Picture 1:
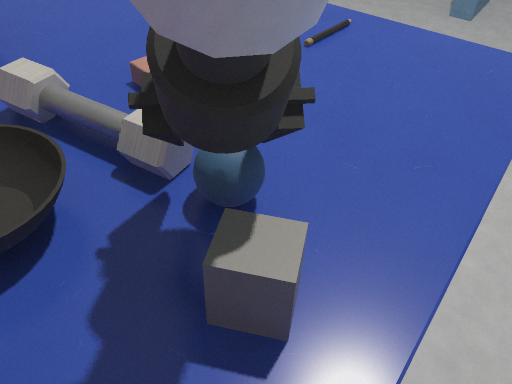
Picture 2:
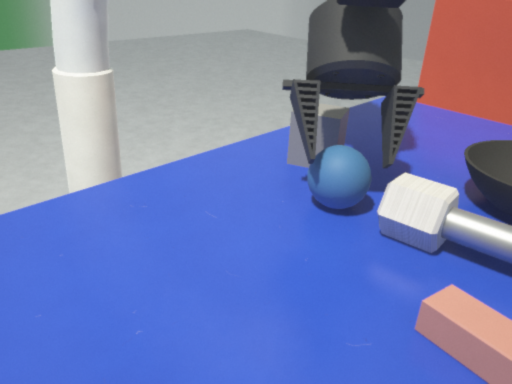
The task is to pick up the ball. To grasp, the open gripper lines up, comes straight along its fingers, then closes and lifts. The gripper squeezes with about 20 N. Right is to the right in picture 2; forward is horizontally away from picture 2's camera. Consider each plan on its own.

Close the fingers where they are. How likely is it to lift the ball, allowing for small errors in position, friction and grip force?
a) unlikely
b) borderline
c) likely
a

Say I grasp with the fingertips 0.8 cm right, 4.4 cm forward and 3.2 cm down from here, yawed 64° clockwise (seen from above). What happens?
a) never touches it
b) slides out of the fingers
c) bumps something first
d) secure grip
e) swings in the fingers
c

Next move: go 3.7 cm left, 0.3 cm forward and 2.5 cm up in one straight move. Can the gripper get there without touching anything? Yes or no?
Yes

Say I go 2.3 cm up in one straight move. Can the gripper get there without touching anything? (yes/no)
yes

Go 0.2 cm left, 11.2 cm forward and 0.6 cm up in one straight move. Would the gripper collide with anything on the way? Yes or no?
Yes
